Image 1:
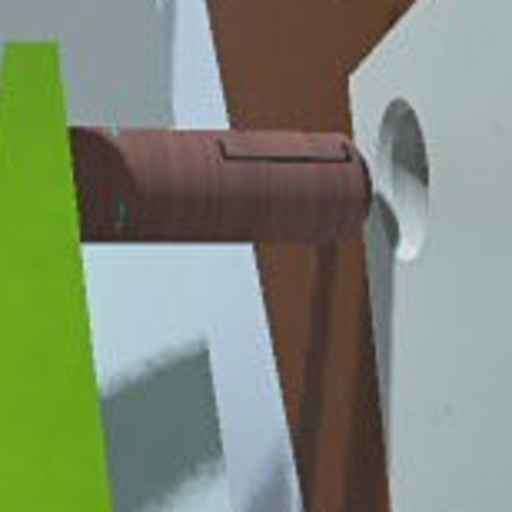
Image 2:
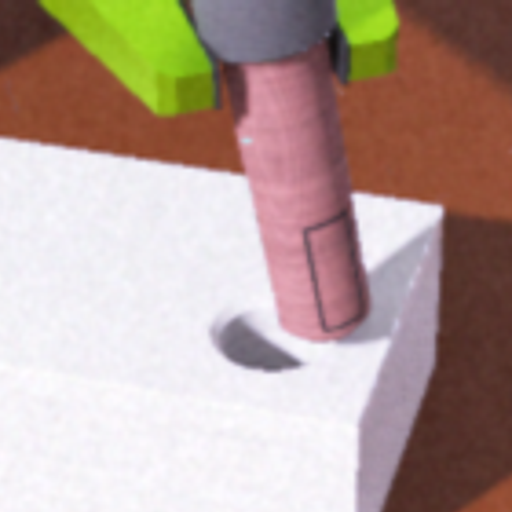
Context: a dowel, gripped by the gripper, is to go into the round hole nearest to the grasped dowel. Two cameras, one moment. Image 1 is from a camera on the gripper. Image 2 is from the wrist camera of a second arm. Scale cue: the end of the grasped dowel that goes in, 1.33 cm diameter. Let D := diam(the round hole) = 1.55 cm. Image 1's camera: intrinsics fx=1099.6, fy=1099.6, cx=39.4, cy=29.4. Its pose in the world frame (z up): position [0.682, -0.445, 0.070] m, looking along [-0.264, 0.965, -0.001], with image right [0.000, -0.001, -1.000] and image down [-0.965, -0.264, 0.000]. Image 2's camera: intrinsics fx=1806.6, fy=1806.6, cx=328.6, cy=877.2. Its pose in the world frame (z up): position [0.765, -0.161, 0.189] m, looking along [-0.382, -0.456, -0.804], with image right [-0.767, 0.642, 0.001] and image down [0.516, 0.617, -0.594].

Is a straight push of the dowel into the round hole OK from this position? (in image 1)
No. Swing the dowel's rear end 10° away from the camera, pivoting on its tip. Shift the dowel 1 mm up in the image and 8 mm toward the camera. Then push it straight in.
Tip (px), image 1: [353, 188]
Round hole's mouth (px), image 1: [400, 178]
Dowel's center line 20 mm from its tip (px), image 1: [193, 186]
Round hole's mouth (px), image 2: [272, 331]
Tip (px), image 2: [327, 324]
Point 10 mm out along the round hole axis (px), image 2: [271, 270]
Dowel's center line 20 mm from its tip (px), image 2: [301, 192]
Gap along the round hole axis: 3 mm
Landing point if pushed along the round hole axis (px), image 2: [327, 342]
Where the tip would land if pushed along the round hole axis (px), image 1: [379, 188]
